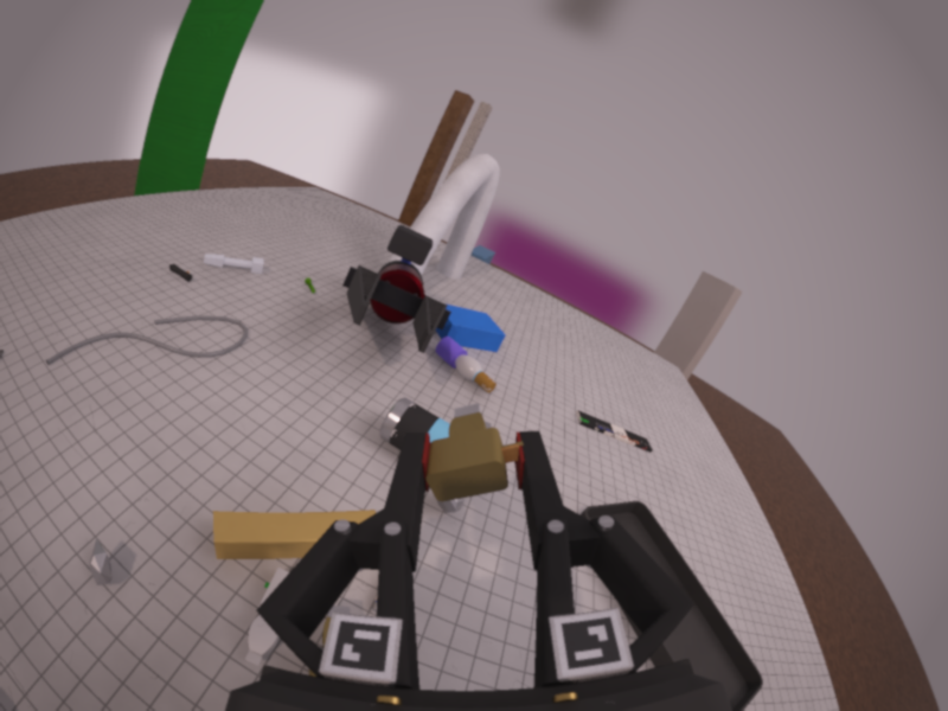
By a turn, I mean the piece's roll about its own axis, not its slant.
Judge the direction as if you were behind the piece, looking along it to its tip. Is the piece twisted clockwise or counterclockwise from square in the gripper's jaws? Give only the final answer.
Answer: counterclockwise

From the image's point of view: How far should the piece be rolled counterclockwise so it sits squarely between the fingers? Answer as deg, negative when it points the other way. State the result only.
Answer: -14.9

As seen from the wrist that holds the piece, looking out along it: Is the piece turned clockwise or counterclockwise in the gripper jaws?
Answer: counterclockwise
